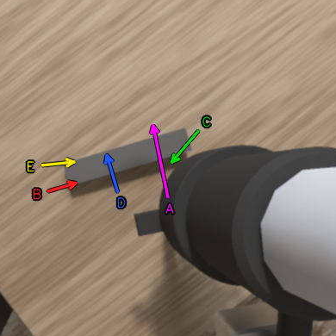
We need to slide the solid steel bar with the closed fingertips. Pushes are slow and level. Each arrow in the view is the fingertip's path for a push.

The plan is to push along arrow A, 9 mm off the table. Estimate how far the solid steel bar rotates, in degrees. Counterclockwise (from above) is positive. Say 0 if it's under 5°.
32
